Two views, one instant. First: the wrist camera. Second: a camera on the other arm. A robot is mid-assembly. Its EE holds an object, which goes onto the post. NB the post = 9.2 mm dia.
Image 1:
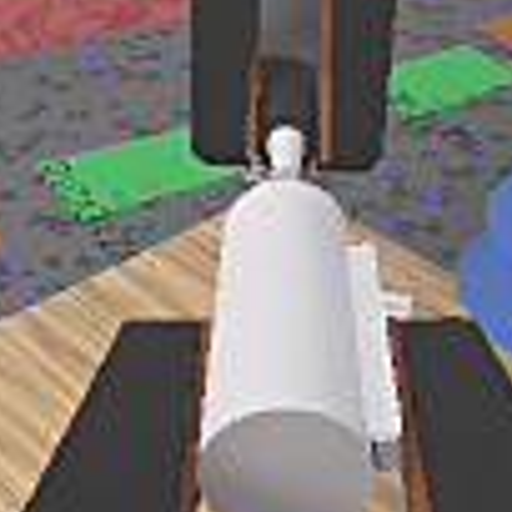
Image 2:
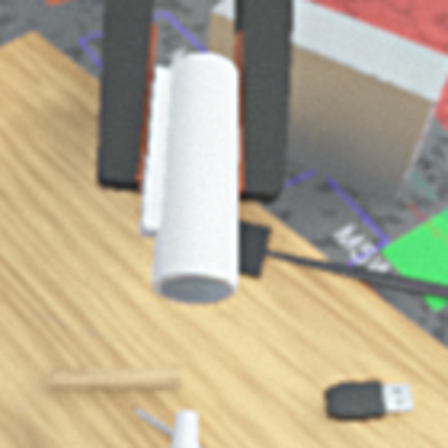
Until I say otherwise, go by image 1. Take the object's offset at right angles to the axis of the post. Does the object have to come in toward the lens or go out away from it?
out
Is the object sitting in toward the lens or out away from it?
in
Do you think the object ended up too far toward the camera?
Yes
